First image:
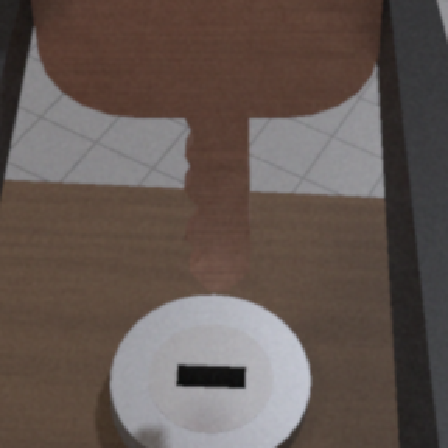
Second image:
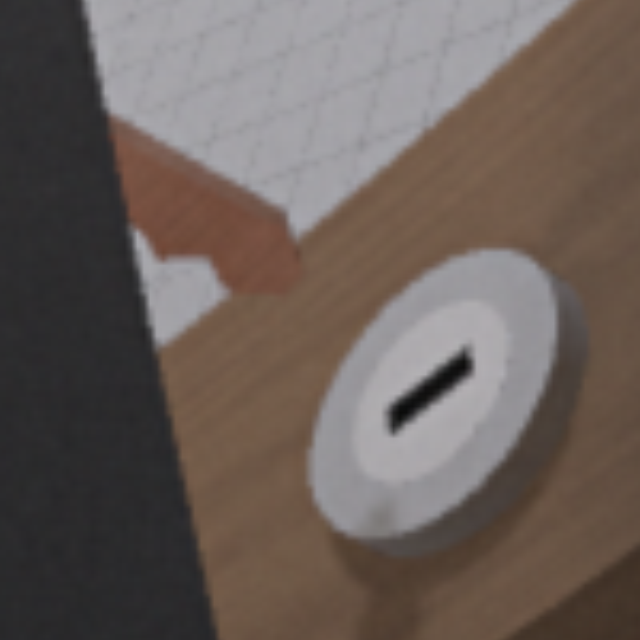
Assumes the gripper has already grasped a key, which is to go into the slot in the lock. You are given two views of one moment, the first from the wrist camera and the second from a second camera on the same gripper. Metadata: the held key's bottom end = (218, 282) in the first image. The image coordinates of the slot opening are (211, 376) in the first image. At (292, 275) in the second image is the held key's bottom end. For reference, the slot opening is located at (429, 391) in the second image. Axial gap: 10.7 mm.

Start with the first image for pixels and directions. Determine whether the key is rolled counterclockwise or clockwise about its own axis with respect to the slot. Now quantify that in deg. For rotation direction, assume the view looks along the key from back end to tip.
0°
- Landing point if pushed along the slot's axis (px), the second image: (423, 359)
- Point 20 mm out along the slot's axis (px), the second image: (172, 228)
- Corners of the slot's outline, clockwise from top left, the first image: (177, 364), (246, 366), (245, 389), (175, 387)
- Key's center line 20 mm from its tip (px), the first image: (213, 137)
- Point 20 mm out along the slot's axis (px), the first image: (222, 242)

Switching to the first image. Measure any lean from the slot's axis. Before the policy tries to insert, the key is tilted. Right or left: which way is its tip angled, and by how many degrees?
Right, 4 degrees

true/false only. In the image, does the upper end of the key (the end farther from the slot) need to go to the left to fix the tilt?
false
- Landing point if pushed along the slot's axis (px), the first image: (212, 351)
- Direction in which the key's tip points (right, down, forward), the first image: [-0.04, 0.78, 0.62]

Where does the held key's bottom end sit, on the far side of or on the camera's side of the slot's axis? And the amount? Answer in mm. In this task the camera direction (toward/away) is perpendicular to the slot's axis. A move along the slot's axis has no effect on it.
2.9 mm to the far side

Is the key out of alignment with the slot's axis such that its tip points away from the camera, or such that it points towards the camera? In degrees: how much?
2° away
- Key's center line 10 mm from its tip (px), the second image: (152, 200)
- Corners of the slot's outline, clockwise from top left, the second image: (385, 408), (469, 344), (475, 372), (390, 438)

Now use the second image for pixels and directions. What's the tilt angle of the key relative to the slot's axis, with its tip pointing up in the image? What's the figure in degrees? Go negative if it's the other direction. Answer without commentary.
4

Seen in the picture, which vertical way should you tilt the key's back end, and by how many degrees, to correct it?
Up, 4°

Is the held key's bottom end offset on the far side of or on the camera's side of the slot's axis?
Far side
